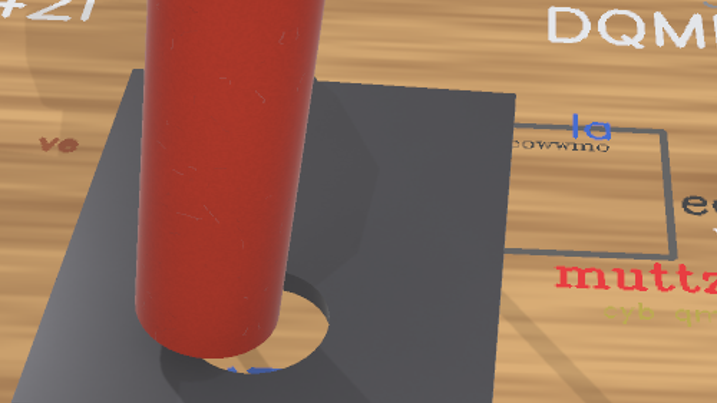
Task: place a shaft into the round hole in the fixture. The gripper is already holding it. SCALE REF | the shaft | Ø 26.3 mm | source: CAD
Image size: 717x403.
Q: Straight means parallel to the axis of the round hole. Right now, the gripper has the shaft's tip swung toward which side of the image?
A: Left

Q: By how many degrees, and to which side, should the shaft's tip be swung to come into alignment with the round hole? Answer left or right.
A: 10 degrees, right

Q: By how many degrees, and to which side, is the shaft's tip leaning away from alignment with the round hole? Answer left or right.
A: 10 degrees, left

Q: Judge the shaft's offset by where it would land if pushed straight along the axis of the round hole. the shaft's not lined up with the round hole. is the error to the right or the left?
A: to the left

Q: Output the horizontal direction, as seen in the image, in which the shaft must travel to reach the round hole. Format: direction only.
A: right
